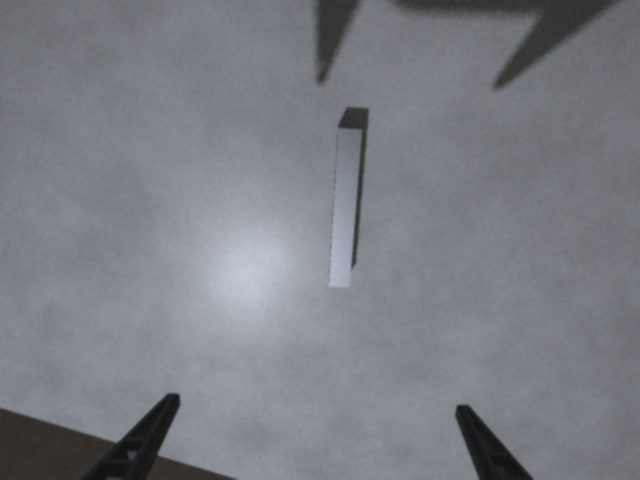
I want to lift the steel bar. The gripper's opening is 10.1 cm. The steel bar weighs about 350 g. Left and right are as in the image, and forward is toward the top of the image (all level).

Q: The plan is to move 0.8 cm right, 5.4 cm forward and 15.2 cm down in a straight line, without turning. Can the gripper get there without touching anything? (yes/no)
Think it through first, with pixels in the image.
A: Path of the gripper's tip: (317, 404) to (335, 173)
Height above the table: 19.4 cm to 4.2 cm
Nothing is in the way.
Answer: yes
